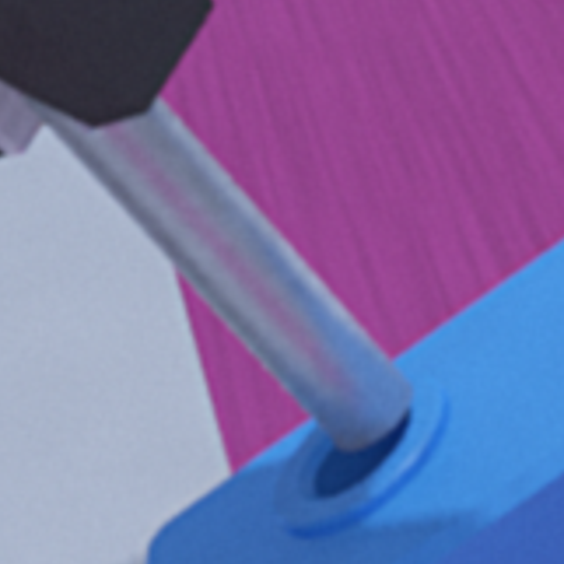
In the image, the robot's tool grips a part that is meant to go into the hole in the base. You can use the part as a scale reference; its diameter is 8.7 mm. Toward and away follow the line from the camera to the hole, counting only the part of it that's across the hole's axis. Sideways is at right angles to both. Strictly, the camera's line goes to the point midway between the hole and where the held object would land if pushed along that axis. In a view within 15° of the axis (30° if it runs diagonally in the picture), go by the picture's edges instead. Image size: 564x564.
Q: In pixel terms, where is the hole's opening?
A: (354, 448)
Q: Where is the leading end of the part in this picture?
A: (374, 415)
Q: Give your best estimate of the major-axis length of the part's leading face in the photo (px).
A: 96
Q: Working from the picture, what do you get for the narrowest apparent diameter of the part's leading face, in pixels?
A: 41
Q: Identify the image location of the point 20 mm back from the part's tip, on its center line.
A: (236, 260)
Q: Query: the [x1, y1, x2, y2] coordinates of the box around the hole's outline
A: [306, 404, 403, 492]
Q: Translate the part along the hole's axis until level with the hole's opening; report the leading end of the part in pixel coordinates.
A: (375, 416)
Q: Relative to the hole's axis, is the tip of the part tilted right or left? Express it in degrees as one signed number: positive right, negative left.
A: 0
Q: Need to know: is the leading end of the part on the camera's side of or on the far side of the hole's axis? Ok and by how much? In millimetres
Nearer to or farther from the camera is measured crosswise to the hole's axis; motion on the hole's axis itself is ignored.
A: 2 mm to the far side
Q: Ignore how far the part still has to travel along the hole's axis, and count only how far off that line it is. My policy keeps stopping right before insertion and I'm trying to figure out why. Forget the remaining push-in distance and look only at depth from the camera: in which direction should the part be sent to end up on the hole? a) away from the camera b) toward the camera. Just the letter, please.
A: b
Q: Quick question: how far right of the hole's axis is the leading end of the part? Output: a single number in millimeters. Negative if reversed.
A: 3
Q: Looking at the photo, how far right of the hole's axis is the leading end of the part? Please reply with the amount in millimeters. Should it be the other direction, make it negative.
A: 3
